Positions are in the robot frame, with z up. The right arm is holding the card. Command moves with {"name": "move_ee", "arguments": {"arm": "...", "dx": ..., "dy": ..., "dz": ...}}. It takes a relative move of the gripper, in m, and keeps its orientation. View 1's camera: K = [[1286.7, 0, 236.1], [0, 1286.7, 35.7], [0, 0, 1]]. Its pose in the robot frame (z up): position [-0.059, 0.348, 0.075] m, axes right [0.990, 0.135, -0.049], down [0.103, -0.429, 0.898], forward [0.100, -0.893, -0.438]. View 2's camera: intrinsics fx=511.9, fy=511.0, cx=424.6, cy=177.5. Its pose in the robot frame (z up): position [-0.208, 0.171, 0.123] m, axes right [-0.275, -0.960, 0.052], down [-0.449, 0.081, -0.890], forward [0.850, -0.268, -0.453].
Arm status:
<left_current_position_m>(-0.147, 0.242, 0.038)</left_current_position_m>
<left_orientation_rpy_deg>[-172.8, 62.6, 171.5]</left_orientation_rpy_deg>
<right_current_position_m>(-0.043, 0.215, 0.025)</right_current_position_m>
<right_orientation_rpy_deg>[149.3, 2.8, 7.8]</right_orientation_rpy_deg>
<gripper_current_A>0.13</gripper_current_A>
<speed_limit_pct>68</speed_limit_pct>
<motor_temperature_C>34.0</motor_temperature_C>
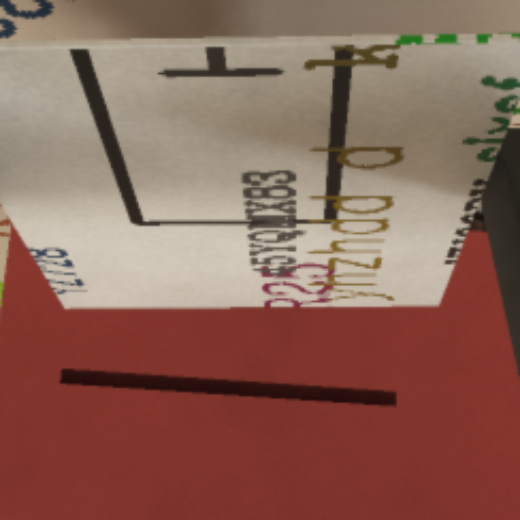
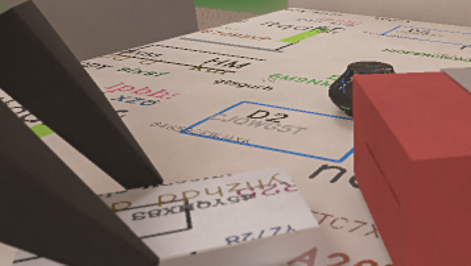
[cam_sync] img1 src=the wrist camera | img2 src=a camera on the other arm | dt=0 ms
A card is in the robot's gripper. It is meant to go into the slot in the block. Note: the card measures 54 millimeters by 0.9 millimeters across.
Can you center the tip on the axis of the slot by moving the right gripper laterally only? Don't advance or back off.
{"name": "move_ee", "arguments": {"arm": "right", "dx": 0.000, "dy": 0.000, "dz": 0.006}}
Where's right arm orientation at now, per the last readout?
[149.3, 2.8, 7.8]
